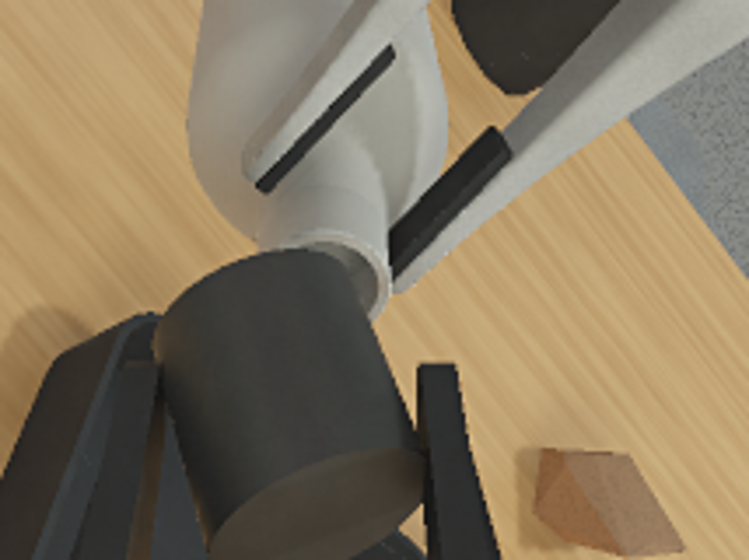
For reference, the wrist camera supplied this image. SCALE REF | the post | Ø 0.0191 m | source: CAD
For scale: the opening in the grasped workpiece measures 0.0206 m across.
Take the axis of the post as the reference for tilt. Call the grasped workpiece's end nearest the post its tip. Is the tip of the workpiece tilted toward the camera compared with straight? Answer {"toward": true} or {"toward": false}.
{"toward": true}
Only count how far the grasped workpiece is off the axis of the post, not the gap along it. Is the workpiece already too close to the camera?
Yes
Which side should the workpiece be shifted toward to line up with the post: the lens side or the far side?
the far side
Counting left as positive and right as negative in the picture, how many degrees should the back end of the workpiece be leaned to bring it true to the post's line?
18°
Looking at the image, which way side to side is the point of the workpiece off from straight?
Left
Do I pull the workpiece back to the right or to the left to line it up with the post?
right
